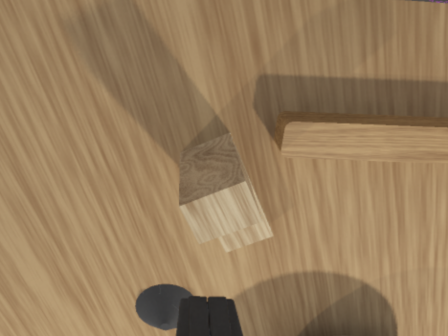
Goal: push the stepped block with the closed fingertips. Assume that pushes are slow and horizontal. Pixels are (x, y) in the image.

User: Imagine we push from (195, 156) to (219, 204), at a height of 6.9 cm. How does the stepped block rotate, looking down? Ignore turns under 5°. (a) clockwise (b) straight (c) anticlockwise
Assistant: b
